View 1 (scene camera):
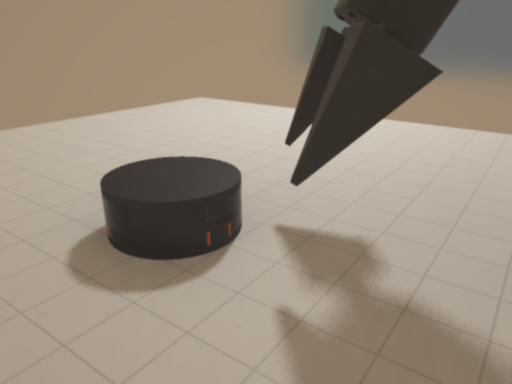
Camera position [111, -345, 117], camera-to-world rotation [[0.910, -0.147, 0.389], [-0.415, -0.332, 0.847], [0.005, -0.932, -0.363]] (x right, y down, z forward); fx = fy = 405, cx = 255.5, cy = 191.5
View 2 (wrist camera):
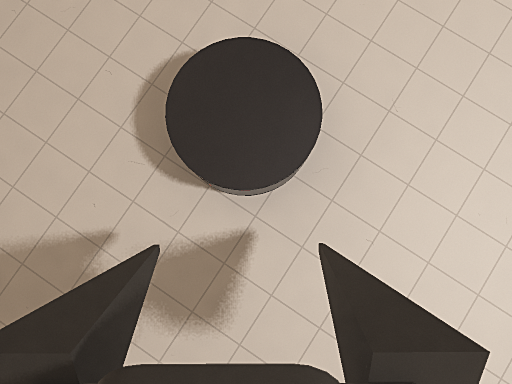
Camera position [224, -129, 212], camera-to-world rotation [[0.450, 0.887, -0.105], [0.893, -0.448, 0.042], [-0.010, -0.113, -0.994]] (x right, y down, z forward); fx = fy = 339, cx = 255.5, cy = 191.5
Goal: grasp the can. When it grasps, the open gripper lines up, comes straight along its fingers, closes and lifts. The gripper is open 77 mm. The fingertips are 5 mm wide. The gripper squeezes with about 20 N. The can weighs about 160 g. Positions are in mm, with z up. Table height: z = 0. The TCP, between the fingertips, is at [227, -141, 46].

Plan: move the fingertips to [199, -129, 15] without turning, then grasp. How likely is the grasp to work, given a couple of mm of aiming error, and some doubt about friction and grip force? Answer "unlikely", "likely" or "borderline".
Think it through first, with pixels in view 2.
Open fingertips: [174, 191] and [306, 190]
Their height above the table: 15 mm
Way in: clear.
The fingers overlap it by 7 mm from their tips.
They only catch its edge, so the first finger pushes it aside.
Answer: unlikely
